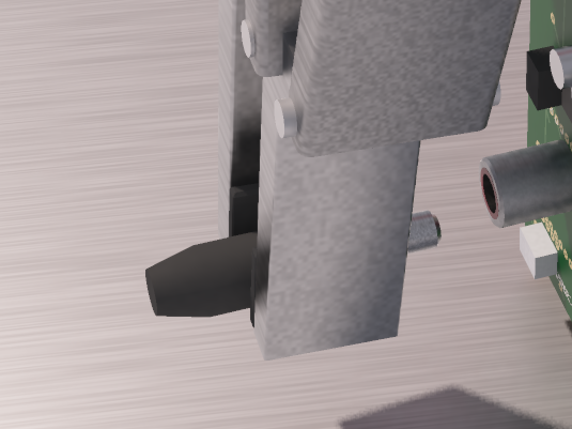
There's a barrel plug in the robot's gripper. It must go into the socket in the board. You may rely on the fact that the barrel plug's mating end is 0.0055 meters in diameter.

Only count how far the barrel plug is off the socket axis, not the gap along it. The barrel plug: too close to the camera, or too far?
Too far

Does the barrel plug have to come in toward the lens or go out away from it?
in

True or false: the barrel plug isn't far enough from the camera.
False

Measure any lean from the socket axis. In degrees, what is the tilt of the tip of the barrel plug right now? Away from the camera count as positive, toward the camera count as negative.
+2°

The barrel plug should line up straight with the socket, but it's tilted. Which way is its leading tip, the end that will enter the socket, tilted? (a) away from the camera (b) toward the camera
a

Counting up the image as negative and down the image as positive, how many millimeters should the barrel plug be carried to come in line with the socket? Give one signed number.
-3.0 mm
